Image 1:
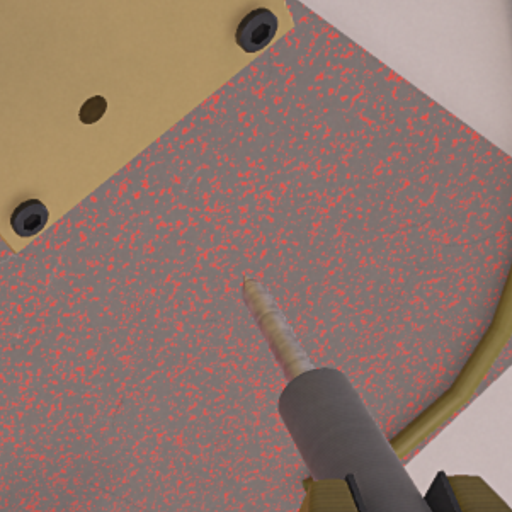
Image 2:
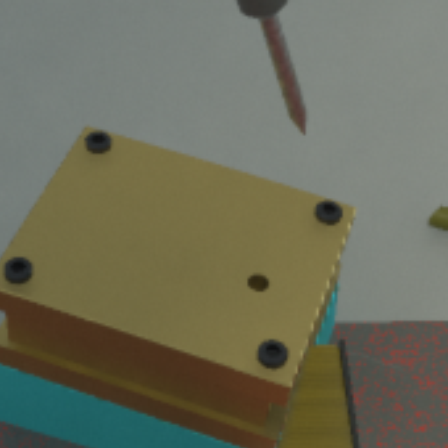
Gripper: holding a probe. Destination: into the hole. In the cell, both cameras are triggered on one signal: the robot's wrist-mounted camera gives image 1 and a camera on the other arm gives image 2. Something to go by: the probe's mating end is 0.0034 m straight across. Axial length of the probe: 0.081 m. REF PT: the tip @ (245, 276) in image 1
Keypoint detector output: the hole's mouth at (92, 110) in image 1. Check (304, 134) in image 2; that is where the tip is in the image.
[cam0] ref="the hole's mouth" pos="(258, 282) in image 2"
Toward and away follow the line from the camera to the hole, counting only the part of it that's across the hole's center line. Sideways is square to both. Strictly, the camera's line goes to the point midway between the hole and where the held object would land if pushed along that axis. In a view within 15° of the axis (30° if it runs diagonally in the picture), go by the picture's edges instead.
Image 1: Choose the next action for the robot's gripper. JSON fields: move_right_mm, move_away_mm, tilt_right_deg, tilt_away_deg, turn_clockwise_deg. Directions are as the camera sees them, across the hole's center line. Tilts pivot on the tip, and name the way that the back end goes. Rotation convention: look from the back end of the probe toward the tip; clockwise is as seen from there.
{"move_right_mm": -0.8, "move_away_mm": -3.2, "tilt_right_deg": 6, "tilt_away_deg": 20, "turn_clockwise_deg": 0}
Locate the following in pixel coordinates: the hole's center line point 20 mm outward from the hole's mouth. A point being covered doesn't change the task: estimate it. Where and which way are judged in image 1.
(153, 181)
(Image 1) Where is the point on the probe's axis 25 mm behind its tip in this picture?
(301, 375)
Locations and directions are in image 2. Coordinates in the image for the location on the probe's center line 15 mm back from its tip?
(285, 71)
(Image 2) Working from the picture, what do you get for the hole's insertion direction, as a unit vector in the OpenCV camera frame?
[-0.05, 0.54, 0.84]
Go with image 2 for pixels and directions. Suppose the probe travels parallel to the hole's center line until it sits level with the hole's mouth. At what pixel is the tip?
(274, 283)
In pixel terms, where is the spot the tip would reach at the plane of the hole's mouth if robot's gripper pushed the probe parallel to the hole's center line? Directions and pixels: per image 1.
(107, 117)
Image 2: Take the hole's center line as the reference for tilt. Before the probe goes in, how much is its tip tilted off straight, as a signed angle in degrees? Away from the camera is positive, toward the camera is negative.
+5°
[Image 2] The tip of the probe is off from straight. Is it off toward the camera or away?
away
